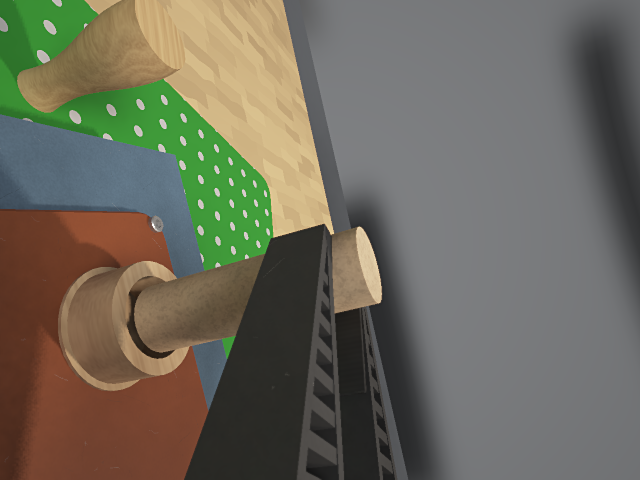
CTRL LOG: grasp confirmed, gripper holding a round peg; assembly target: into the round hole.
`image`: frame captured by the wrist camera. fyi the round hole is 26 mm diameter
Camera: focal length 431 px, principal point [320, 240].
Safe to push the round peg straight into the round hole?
Yes. It's lined up and straight, so guide it straight in.
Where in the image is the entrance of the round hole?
[156, 316]
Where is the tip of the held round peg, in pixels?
[159, 318]
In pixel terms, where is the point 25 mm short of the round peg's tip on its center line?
[228, 300]
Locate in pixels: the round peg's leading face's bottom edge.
[166, 351]
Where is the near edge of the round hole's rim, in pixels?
[126, 323]
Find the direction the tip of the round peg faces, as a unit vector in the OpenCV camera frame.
[-0.92, 0.26, 0.29]
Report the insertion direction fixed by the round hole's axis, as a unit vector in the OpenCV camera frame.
[-0.92, 0.25, 0.29]
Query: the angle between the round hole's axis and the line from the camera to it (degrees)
51
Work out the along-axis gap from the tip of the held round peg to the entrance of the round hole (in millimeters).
1.6
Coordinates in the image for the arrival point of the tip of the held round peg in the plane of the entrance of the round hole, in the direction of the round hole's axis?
[154, 319]
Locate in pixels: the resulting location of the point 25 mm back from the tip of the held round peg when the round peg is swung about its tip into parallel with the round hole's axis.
[228, 301]
